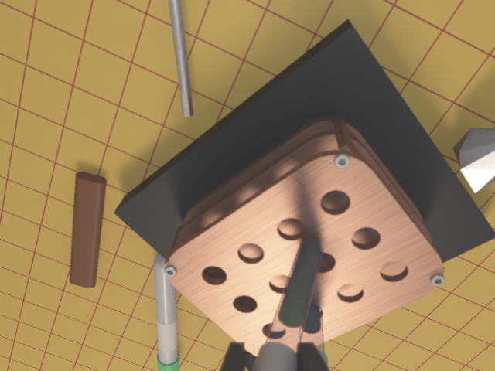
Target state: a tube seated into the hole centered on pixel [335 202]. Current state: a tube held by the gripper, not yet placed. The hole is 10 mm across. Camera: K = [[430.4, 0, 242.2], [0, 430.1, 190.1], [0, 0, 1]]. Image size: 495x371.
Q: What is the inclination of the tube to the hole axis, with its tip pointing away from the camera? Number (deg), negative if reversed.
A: 4.7
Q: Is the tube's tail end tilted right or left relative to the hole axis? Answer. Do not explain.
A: left
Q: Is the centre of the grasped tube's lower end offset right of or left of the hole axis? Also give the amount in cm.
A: left, 1.0 cm
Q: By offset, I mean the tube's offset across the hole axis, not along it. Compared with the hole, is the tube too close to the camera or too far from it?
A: Too far
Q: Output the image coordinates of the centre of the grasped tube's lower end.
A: (311, 247)
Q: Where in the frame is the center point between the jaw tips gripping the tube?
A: (269, 361)
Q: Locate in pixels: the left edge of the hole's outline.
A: (320, 204)
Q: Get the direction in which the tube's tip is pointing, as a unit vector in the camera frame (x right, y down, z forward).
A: [0.30, -0.45, 0.84]
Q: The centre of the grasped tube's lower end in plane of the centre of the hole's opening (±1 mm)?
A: yes
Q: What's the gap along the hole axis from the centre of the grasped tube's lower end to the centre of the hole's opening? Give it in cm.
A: 0.1 cm
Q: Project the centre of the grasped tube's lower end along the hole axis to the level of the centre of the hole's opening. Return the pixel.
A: (311, 245)
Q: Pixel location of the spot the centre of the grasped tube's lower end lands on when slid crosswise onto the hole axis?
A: (335, 204)
